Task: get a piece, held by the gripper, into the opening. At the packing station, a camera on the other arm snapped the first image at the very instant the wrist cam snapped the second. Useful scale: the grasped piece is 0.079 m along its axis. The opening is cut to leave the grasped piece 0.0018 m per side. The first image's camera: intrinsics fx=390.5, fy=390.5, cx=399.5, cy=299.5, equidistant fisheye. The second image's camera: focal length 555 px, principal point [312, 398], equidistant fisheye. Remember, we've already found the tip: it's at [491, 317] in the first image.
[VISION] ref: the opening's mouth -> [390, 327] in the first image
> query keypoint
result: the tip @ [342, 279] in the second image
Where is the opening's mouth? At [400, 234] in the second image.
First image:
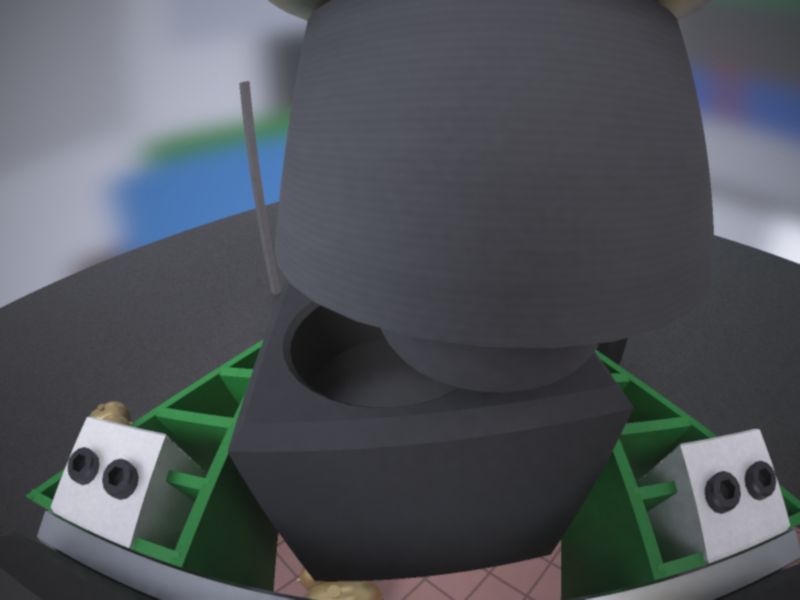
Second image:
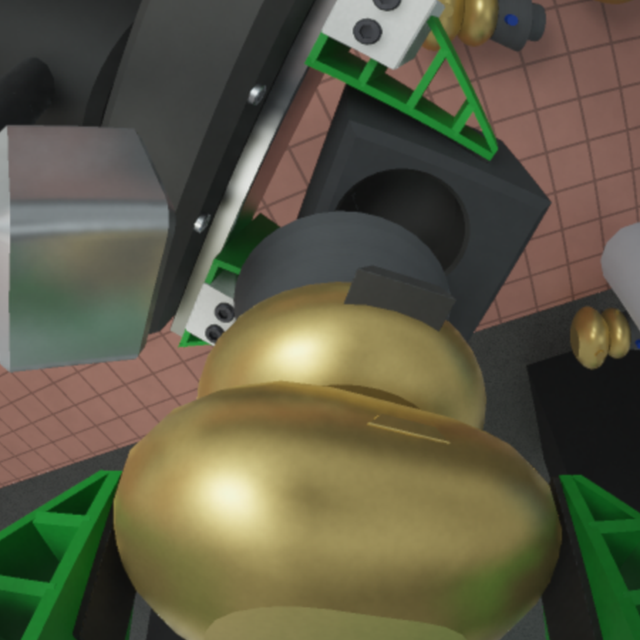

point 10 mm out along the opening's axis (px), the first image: [384, 262]
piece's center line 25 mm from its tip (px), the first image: [495, 81]
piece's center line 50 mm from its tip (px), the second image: [341, 459]
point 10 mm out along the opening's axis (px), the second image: [404, 256]
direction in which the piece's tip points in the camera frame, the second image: [0.04, -0.67, 0.74]
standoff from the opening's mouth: 6.7 mm
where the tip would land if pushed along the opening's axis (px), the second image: [342, 264]
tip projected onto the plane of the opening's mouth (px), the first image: [487, 362]
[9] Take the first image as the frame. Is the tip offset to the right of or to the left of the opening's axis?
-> right
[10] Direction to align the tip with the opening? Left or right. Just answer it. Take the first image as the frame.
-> left
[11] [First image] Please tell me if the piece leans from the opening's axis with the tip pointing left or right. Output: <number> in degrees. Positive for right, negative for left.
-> 1
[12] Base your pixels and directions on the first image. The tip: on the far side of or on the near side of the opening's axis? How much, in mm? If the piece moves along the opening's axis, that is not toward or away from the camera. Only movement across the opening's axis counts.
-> near side, 7.5 mm
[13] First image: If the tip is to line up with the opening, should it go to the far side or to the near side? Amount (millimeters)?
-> far side, 7.5 mm
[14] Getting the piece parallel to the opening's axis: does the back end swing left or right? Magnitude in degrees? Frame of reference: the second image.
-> 0 degrees
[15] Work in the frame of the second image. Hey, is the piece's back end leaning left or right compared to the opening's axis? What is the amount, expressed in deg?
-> 0 degrees
